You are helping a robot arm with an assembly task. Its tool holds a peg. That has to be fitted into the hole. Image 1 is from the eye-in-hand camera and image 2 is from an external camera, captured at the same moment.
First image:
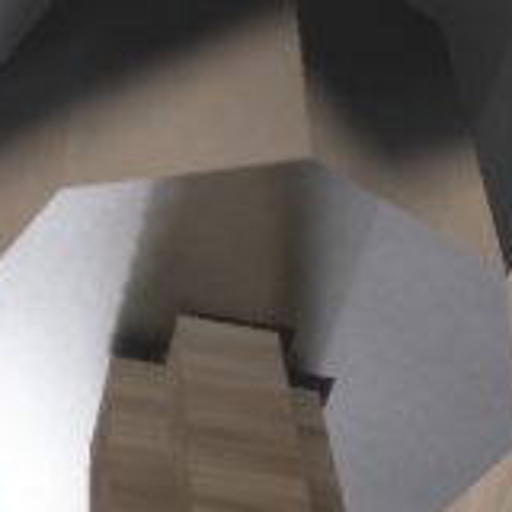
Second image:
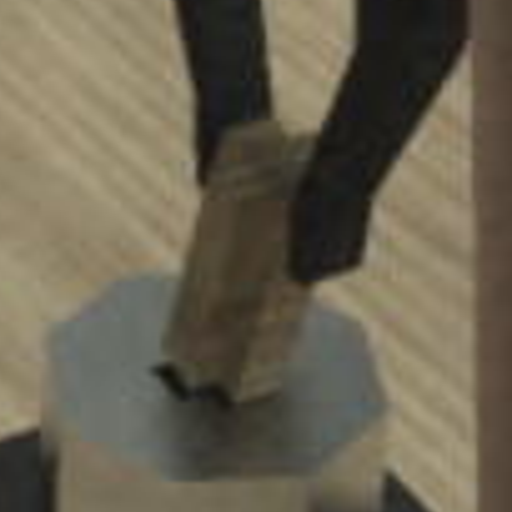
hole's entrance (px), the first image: (220, 396)
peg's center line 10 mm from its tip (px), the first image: (210, 488)
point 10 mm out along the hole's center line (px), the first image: (222, 488)
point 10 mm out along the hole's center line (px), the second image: (220, 320)

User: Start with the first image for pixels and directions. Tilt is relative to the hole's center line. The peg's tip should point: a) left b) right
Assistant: b

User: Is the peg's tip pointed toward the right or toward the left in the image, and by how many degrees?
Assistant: Toward the left, 3°
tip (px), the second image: (226, 353)
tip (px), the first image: (203, 414)
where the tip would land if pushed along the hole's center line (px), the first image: (203, 393)

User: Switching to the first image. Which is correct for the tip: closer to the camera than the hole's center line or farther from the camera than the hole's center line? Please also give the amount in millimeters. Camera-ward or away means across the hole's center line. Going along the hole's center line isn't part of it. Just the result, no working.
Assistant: 0.4 mm closer
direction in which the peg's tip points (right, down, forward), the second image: [-0.08, 0.74, 0.67]
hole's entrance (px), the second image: (216, 368)
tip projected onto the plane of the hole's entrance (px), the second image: (225, 365)

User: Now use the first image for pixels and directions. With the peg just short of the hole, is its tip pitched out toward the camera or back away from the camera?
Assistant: Back away from the camera
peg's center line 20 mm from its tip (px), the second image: (248, 276)
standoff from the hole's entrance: 2.4 mm

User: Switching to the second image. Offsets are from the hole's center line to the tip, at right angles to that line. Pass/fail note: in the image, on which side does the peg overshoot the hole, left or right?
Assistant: Right

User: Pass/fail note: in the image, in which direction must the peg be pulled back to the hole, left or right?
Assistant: Left
